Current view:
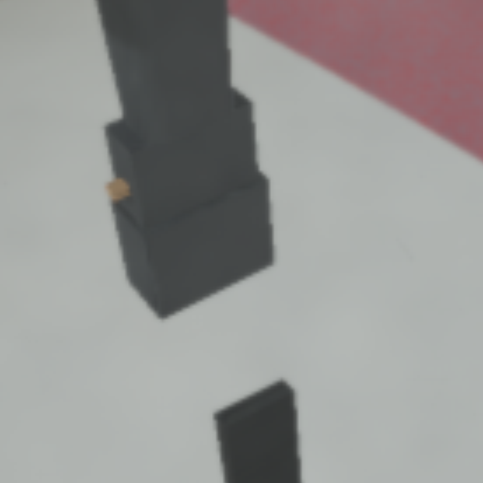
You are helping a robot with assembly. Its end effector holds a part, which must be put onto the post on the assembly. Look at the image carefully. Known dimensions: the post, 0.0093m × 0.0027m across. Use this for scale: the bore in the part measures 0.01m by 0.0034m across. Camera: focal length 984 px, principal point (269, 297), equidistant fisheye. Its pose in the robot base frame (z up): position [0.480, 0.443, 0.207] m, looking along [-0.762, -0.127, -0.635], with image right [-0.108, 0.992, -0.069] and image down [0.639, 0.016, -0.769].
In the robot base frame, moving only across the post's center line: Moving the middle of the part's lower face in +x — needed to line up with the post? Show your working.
Move right ≈ 4.1 mm, along [-0.22, 0.97, 0.00]
Move away from the camera ≈ -8.9 mm, along [-0.97, -0.22, 0.00]
x: 4.1 × -0.22 + -8.9 × -0.97 = 7.7 mm
Final answer: yes

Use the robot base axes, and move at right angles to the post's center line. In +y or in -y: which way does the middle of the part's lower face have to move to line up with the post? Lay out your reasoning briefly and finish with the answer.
Move right ≈ 4.1 mm, along [-0.22, 0.97, 0.00]
Move away from the camera ≈ -8.9 mm, along [-0.97, -0.22, 0.00]
y: 4.1 × 0.97 + -8.9 × -0.22 = 5.9 mm
Final answer: +y

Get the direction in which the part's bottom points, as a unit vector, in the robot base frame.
[-0.09, -0.02, -1.00]

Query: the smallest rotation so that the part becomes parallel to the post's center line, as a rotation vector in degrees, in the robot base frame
[1, -5, 0]

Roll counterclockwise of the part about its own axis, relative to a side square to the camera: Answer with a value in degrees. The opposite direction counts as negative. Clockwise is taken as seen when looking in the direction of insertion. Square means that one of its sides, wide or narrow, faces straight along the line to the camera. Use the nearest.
25

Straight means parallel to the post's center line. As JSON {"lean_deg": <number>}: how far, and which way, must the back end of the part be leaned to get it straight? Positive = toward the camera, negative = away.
{"lean_deg": -5}

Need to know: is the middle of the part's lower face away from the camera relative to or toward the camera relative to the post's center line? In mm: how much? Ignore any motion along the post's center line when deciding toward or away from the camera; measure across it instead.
away, 8.9 mm
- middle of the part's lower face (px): (201, 272)
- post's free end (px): (254, 397)
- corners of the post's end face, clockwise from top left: (220, 409), (280, 379), (286, 386), (227, 416)
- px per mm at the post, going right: 8.9
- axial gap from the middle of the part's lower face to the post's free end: 11.6 mm
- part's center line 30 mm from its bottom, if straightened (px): (167, 23)
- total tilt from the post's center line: 5 deg
